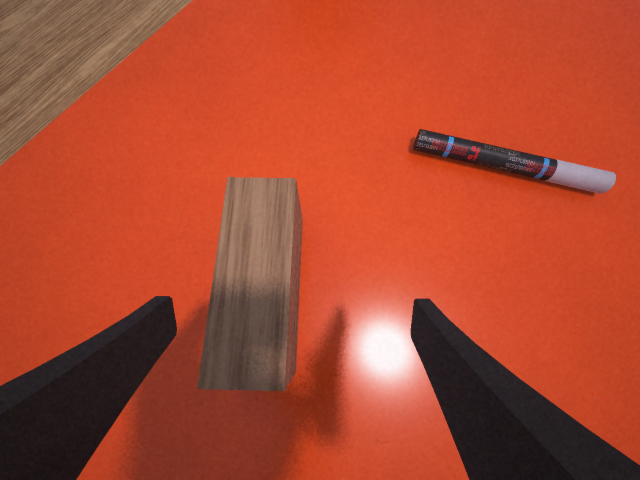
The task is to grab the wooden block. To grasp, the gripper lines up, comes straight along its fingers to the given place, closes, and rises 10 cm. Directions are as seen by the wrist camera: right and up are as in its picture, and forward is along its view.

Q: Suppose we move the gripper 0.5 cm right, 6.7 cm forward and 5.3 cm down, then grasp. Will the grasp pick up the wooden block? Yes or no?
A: No

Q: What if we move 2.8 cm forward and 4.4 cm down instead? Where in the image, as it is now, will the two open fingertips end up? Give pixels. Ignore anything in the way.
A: (206, 396) and (391, 398)

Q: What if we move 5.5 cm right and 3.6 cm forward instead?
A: (327, 294) and (502, 296)

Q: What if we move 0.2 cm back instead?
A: (172, 316) and (415, 318)
